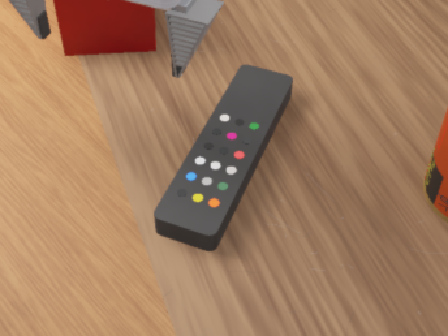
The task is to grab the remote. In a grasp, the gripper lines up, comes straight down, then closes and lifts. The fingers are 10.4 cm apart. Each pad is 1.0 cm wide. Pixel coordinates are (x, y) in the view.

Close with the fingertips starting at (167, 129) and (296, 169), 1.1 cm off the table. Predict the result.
It's held firmly, and lifts cleanly.
